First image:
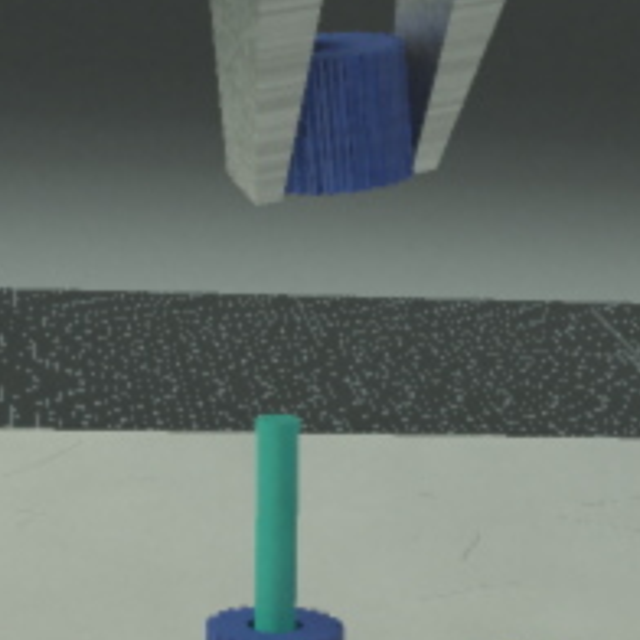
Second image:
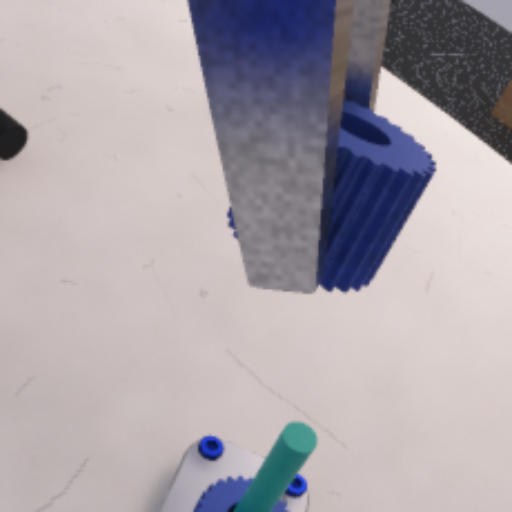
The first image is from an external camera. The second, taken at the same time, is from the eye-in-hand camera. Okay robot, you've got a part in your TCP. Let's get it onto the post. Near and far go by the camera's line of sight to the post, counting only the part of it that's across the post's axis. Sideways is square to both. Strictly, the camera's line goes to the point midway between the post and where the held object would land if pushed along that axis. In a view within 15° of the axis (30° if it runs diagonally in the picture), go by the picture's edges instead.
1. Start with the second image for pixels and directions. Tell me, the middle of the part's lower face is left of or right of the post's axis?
left
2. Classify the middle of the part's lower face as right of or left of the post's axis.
left
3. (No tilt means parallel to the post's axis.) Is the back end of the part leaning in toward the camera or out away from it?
away
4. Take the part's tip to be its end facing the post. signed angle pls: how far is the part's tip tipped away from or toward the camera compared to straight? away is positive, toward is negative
-8°
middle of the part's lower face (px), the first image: (337, 178)
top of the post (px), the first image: (278, 418)
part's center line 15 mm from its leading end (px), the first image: (327, 64)
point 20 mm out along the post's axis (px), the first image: (280, 280)
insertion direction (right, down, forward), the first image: [-0.05, 0.91, 0.42]
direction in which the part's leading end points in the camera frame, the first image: [0.06, 0.87, 0.49]
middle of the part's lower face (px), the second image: (302, 241)
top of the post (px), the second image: (300, 436)
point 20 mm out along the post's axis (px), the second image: (347, 363)
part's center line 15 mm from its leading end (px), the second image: (351, 144)
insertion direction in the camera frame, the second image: [-0.36, 0.66, 0.66]
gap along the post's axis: 36 mm
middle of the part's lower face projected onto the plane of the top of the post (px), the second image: (226, 402)
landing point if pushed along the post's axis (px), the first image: (331, 439)
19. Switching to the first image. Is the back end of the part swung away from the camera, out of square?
No
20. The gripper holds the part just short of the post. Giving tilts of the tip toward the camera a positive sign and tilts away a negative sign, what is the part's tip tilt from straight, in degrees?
-4°
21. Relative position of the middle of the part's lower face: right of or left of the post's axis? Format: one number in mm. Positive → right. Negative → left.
+8
